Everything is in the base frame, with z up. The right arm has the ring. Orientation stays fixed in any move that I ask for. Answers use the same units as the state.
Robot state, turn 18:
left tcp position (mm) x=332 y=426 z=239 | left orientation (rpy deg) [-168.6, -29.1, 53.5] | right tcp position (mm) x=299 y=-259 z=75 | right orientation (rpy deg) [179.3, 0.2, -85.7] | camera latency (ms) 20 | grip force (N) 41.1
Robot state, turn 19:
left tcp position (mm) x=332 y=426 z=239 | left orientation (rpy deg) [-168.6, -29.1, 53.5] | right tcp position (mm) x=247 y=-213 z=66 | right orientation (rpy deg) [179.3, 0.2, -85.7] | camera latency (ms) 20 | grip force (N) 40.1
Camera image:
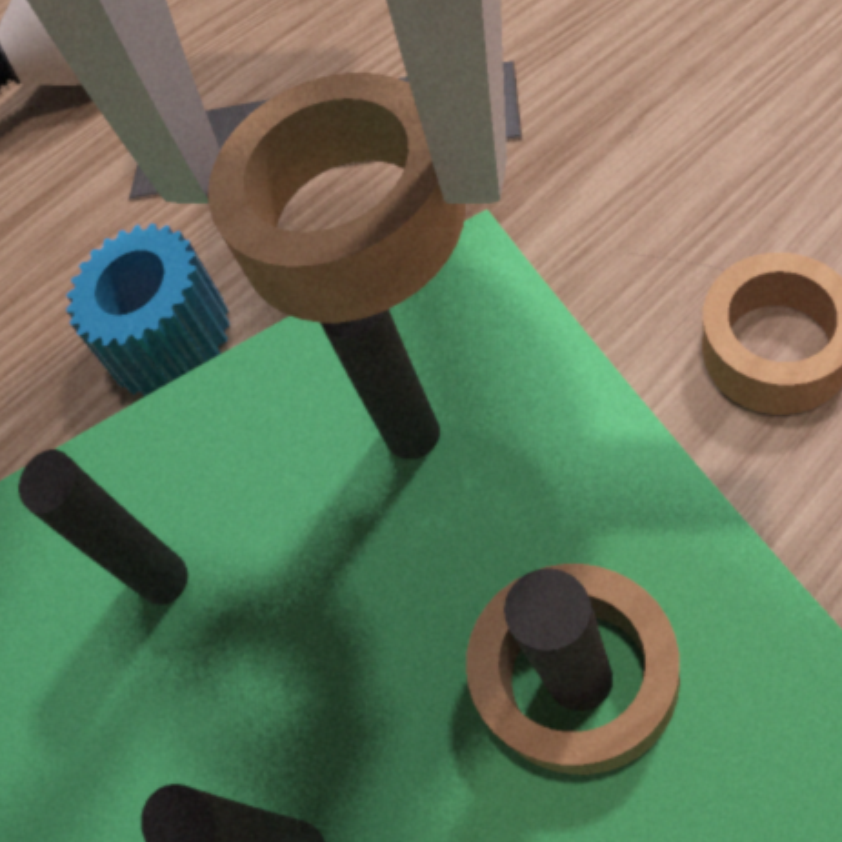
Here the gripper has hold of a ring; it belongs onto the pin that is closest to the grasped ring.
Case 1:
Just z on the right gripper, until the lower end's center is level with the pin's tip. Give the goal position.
x=247 y=-213 z=50
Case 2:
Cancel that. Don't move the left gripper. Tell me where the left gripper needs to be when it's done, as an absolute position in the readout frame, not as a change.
x=332 y=426 z=239
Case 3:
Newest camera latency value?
20 ms
